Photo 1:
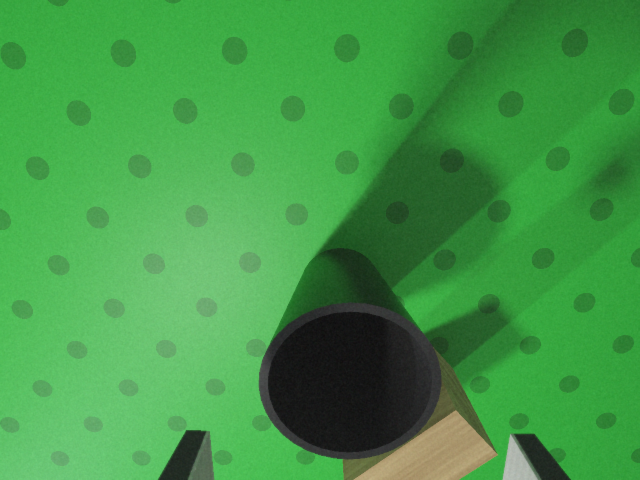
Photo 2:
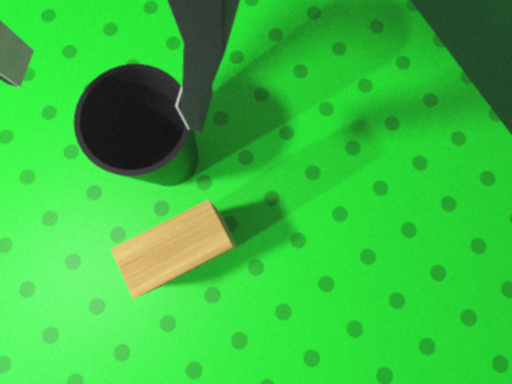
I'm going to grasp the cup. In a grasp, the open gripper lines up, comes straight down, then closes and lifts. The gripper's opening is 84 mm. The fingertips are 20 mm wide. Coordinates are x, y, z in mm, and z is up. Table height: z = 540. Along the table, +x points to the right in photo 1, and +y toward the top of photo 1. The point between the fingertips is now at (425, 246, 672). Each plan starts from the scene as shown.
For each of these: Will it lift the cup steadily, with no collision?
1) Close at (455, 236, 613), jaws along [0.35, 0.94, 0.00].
No
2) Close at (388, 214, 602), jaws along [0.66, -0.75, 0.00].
No
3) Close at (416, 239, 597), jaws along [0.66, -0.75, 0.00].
Yes
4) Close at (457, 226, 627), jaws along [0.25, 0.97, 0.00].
No
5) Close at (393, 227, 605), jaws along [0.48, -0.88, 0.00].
No
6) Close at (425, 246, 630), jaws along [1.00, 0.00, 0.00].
Yes
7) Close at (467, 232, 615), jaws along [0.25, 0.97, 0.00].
No
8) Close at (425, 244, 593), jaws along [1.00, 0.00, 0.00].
Yes
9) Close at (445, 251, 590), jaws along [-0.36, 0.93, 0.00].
No
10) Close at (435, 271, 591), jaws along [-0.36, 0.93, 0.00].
No
